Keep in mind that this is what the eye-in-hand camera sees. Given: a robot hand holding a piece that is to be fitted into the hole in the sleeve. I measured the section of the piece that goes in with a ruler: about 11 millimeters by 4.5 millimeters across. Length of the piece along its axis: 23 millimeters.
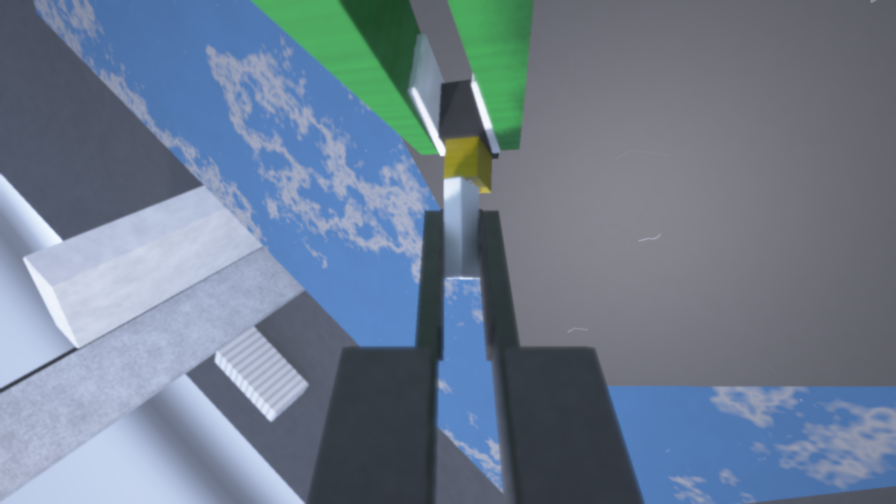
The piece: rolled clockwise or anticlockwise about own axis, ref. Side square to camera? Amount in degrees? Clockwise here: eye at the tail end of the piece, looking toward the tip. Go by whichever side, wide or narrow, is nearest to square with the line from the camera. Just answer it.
24 deg anticlockwise
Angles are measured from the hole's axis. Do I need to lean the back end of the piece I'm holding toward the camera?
Yes.
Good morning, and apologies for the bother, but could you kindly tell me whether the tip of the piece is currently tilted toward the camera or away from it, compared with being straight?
Toward
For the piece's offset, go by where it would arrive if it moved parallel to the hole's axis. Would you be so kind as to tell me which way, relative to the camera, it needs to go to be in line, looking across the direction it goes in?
Away from the camera
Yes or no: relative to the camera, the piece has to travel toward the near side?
No
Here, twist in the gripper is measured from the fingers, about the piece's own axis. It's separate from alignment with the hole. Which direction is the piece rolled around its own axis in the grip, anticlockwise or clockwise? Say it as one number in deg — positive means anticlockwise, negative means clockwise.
26
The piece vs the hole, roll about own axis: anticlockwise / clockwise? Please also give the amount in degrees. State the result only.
7 deg anticlockwise
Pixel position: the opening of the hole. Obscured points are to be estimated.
(468, 185)
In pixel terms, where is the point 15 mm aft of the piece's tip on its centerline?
(462, 245)
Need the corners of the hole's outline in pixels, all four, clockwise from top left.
(453, 180), (471, 179), (482, 191), (465, 192)
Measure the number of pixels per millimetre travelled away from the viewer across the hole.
1.1
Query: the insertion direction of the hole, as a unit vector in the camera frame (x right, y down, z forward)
[0.04, -0.99, 0.13]
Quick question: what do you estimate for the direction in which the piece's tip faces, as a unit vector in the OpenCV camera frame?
[0.00, -1.00, 0.08]
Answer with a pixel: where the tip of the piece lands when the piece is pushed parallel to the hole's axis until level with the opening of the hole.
(462, 173)
